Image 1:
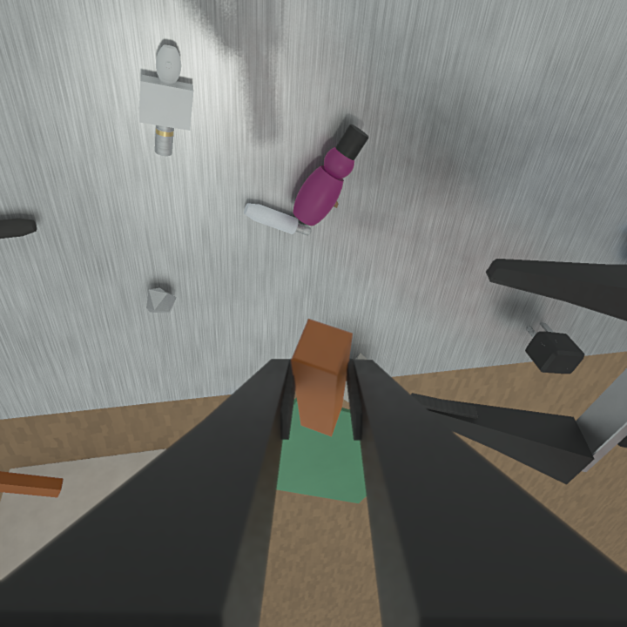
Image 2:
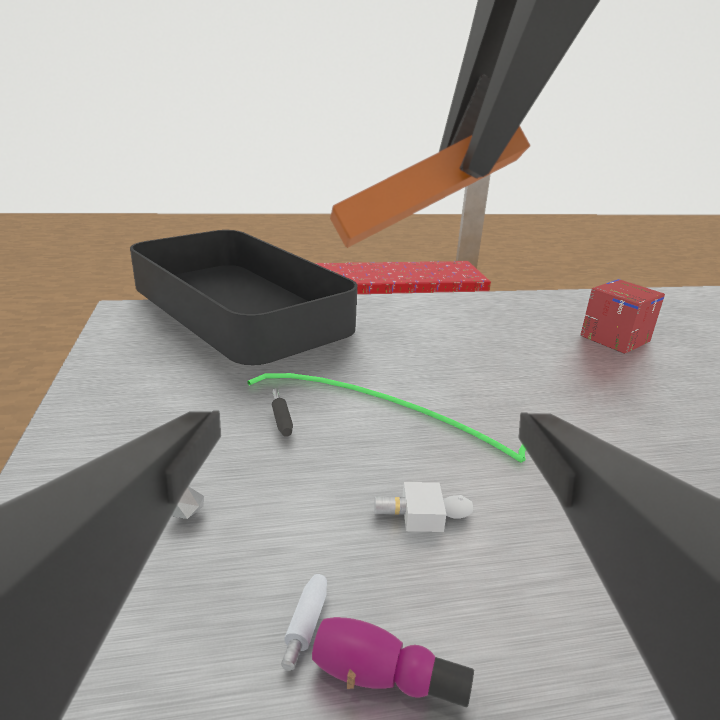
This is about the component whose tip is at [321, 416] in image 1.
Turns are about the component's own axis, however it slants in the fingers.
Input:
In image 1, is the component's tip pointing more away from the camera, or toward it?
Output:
away

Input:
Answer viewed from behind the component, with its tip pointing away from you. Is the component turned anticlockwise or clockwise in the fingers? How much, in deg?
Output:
19.8° clockwise
